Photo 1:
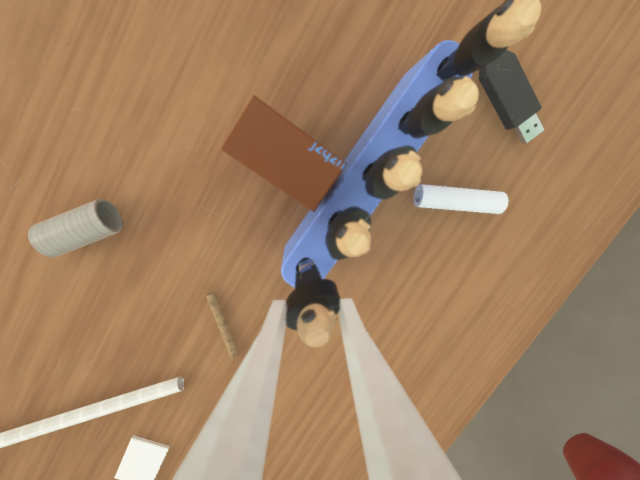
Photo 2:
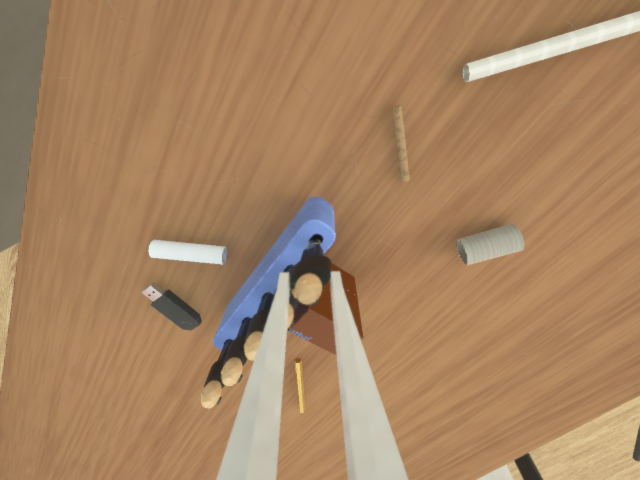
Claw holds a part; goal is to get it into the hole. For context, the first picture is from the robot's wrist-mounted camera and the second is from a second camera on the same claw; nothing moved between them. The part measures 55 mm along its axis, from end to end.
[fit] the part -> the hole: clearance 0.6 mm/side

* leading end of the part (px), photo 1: (306, 264)
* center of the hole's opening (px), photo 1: (304, 266)
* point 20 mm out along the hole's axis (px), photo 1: (306, 281)
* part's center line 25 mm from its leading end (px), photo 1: (310, 290)
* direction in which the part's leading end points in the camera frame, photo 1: [-0.10, -0.33, 0.94]
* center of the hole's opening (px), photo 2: (315, 240)
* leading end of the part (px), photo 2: (314, 243)
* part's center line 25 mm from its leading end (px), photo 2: (311, 263)
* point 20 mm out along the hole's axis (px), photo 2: (314, 259)
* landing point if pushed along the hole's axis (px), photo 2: (314, 242)
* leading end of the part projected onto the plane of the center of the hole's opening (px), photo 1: (306, 264)

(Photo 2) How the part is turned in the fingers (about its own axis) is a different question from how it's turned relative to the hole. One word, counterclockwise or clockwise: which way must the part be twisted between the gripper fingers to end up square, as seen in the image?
clockwise

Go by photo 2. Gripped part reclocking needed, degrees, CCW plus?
-24.6°

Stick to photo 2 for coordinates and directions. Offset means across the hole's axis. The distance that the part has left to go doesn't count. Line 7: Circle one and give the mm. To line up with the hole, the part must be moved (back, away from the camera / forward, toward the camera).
Forward, toward the camera, 1.4 mm

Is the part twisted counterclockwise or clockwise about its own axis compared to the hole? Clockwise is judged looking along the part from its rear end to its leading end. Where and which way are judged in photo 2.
clockwise

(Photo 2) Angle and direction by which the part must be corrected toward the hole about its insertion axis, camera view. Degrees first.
29.2° counterclockwise

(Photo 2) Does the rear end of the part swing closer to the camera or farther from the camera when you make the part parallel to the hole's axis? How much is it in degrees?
6.1° farther

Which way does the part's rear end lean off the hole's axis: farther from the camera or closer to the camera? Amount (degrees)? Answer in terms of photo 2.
6.1° closer

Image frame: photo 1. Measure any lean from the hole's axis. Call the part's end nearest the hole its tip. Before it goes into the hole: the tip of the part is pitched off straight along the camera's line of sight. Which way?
Toward the lens
